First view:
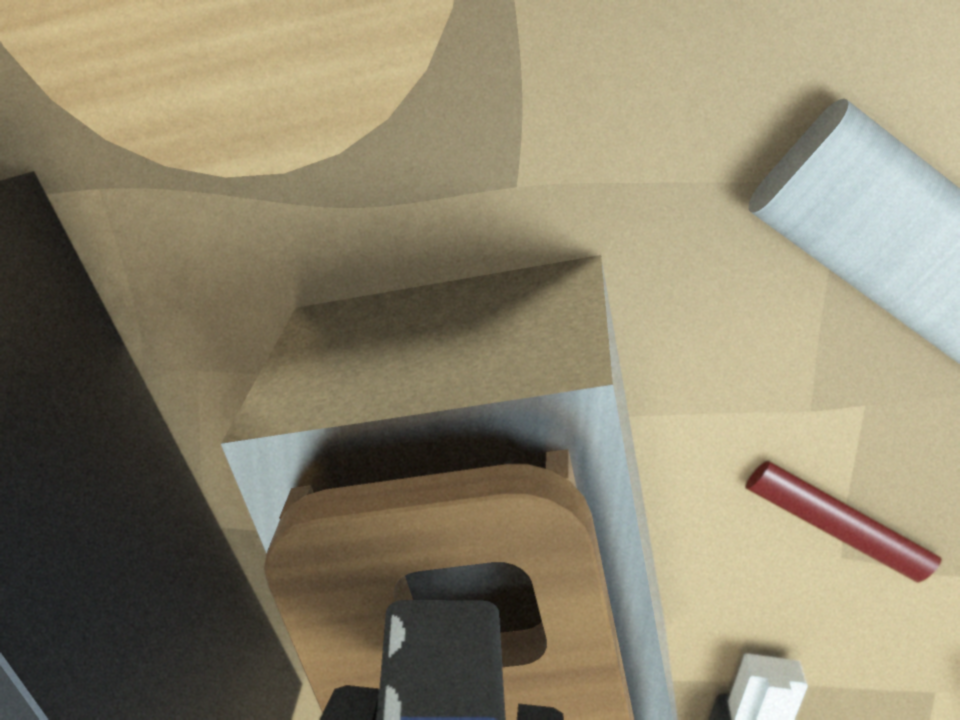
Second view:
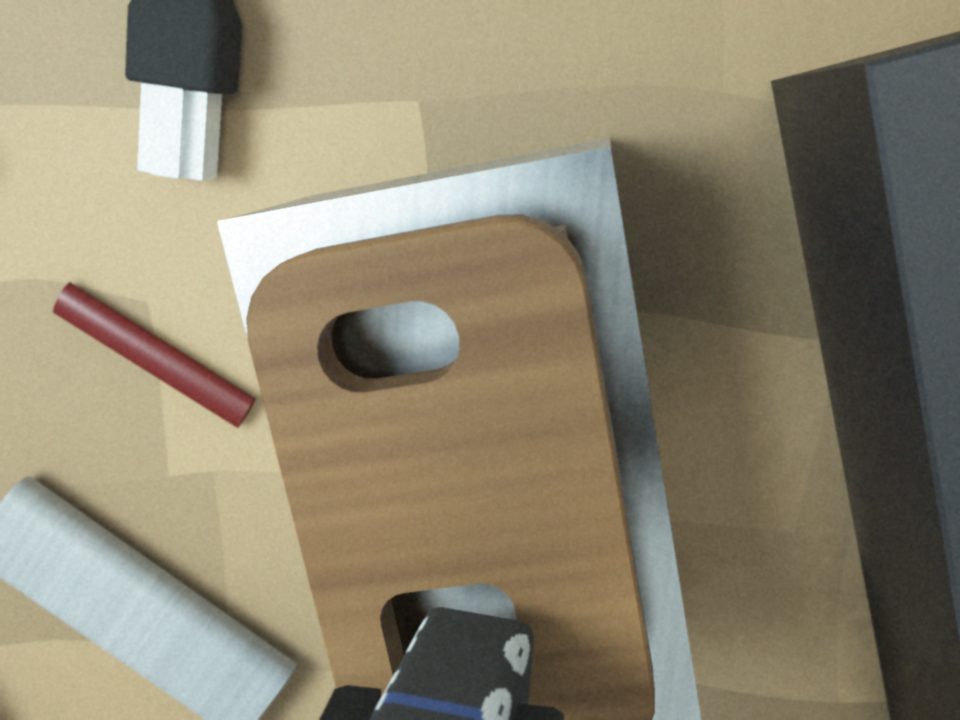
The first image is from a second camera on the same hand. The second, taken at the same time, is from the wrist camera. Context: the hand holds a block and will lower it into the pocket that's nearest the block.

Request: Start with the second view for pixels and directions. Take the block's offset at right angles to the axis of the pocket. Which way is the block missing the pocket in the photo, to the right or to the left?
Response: It's missing it to the right.
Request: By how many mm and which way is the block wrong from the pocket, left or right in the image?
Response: 3.3 mm right
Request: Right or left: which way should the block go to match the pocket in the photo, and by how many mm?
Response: Left, 3.3 mm
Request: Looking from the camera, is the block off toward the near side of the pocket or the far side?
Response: Near side
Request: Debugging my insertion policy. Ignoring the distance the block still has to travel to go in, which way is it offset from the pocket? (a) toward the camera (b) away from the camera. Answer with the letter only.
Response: a
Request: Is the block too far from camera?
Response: No
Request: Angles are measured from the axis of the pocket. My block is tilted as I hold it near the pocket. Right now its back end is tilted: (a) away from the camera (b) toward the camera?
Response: a
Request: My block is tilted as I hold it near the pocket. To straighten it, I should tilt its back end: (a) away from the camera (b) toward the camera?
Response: b
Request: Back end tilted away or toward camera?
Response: away
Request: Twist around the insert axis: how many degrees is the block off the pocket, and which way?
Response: 15°, clockwise
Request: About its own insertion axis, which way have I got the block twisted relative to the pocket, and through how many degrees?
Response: Clockwise, through 15 degrees.
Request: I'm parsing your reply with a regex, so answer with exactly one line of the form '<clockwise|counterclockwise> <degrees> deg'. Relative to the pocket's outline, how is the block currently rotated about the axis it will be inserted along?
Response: clockwise 15 deg
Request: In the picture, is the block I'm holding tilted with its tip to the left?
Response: No
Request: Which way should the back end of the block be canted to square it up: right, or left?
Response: It should be canted right.
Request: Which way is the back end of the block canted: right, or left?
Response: It's canted left.
